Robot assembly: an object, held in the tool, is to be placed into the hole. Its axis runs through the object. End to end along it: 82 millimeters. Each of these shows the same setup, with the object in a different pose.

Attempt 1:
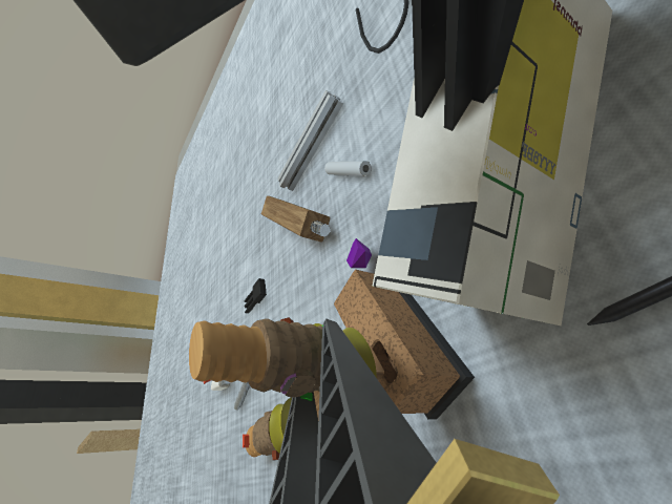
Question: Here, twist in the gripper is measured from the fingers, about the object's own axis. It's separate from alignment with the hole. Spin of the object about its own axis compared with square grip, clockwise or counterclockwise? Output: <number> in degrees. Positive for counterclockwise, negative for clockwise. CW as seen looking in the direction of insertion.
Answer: -6.8
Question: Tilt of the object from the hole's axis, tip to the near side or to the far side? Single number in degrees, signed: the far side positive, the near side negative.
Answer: 0.2
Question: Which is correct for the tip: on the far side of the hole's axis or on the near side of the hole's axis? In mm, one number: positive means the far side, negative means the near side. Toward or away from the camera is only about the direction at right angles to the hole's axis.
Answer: -1
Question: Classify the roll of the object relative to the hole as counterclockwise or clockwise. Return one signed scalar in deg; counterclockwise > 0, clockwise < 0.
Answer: 0.0
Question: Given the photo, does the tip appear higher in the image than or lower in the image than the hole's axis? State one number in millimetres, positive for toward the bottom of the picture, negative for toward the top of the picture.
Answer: 0

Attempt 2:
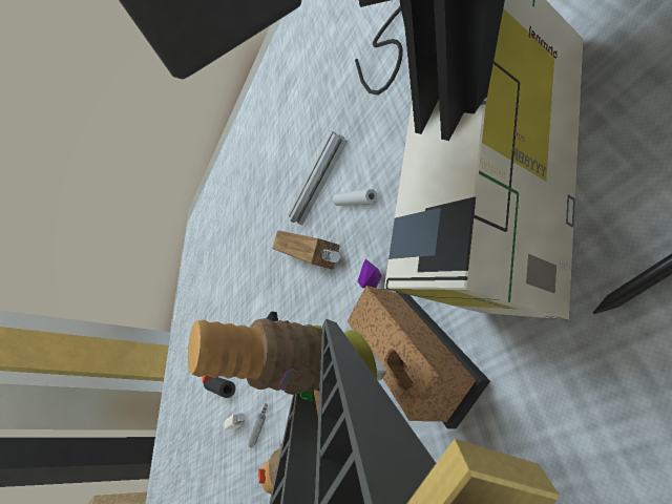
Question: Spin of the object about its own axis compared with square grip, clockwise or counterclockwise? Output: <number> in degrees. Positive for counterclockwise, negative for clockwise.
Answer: 0.0
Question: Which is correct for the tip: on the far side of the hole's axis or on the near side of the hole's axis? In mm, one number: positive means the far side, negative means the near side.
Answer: -1
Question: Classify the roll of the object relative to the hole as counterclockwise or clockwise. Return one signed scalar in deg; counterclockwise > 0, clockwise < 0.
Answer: 0.0
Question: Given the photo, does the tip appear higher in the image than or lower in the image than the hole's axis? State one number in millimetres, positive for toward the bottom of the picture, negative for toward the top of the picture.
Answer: -2

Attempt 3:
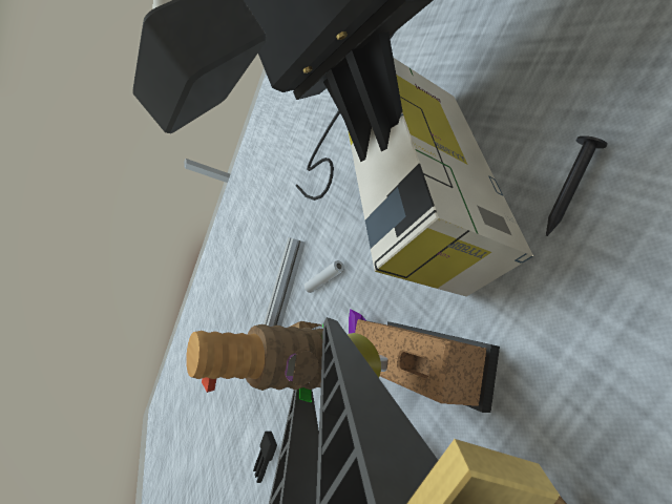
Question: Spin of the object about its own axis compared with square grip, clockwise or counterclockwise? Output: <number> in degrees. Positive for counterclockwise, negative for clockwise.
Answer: 25.2
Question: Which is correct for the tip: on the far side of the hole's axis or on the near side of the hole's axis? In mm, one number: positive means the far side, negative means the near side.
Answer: 2
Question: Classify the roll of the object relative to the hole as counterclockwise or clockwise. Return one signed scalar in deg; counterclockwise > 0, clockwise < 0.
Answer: -3.8
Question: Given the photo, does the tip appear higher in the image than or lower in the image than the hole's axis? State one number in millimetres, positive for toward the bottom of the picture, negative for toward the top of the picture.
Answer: 0

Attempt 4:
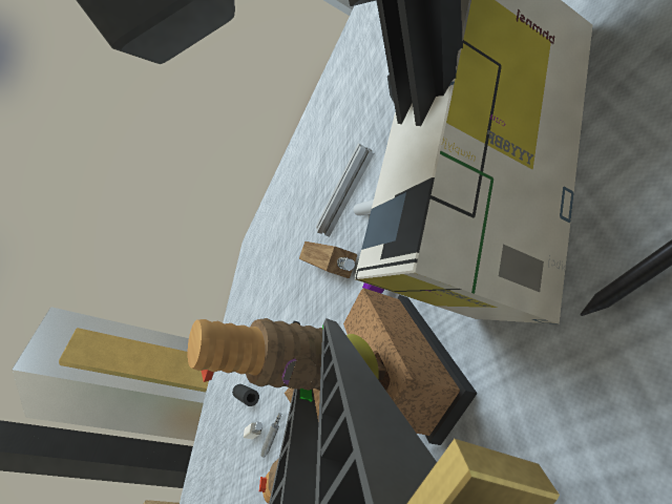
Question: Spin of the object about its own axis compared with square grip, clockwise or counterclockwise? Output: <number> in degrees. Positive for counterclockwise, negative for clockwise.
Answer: 12.2
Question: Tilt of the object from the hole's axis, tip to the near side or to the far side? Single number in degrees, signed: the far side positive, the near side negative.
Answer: 8.9
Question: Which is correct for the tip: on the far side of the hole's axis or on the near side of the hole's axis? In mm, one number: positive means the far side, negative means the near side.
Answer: 2
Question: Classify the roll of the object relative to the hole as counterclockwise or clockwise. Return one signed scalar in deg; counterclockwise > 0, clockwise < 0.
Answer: 12.2
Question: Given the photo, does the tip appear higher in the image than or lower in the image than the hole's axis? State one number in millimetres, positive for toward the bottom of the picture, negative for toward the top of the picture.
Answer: -3

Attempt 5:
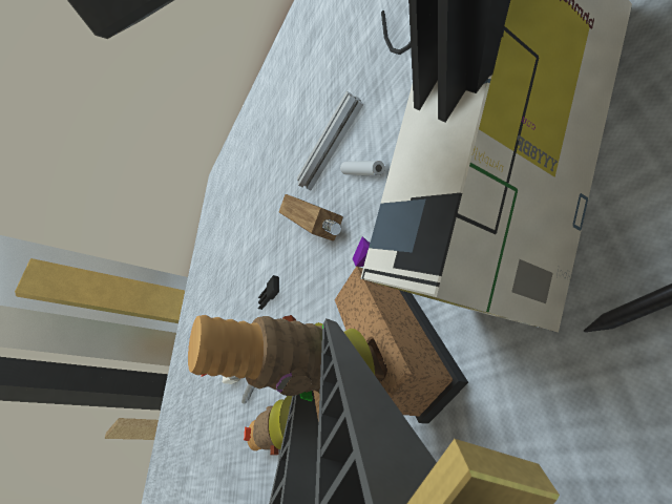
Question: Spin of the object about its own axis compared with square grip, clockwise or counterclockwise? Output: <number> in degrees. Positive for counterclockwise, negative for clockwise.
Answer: -10.3
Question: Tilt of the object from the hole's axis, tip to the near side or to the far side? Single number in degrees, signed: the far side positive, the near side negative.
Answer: 1.4
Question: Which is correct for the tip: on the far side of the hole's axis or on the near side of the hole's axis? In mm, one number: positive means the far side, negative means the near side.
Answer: -2
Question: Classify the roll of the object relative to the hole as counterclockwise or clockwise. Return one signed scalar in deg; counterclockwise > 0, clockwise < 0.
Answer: -1.8
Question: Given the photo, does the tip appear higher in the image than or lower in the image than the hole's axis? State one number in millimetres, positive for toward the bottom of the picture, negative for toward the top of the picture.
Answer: 2

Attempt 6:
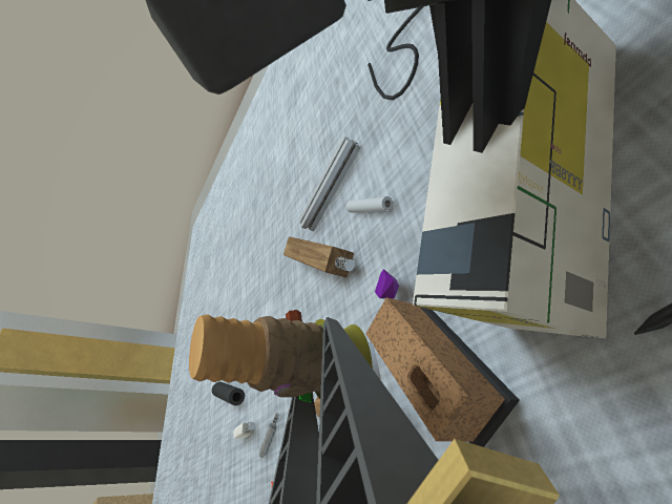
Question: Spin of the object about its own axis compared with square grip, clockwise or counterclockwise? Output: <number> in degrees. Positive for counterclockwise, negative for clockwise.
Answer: -27.2
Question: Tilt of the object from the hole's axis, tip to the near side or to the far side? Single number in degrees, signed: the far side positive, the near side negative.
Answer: 3.0
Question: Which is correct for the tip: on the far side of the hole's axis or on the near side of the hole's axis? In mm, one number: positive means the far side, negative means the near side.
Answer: 9
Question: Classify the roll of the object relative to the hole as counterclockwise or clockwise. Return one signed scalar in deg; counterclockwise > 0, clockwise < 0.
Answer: -27.1
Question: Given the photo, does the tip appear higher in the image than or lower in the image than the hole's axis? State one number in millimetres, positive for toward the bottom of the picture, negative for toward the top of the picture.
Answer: -8

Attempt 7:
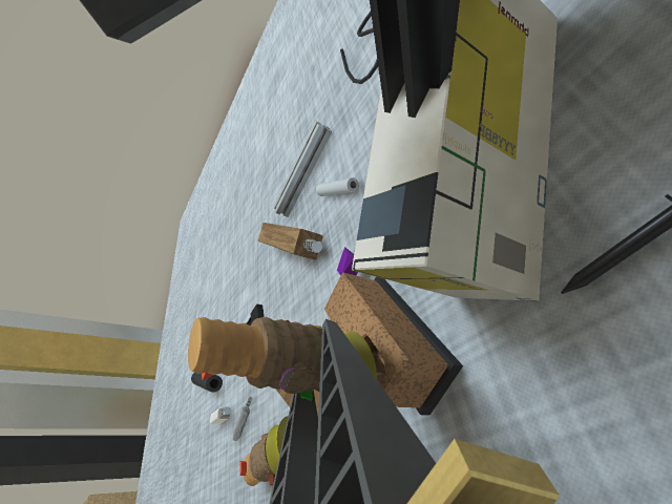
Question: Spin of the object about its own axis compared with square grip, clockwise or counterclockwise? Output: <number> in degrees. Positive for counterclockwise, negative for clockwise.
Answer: 0.0
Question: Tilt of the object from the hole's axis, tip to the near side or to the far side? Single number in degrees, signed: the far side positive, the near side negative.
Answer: 0.0
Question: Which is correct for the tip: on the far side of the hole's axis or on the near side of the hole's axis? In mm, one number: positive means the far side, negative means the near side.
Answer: -5
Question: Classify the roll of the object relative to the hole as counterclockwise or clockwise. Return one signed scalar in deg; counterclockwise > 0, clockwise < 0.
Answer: 0.0
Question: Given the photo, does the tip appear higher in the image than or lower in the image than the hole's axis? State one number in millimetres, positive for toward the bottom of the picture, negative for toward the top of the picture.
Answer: 4

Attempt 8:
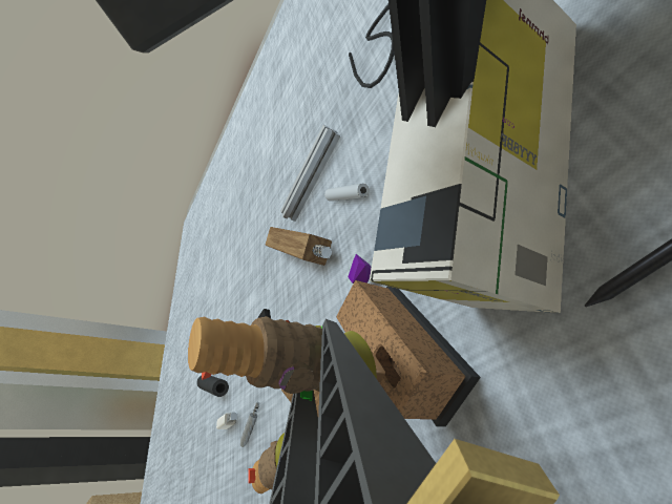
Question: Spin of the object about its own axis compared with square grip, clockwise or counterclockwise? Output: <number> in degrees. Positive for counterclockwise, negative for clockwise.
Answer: 0.0
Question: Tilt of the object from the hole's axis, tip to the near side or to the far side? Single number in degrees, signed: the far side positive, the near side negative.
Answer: 0.0
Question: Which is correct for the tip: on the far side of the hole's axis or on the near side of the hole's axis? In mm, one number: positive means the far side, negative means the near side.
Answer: 0
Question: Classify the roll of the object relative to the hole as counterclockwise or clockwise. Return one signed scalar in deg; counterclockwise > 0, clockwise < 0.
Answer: 0.0
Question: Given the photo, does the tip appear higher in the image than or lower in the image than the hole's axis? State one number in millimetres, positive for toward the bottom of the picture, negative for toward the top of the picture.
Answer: 0
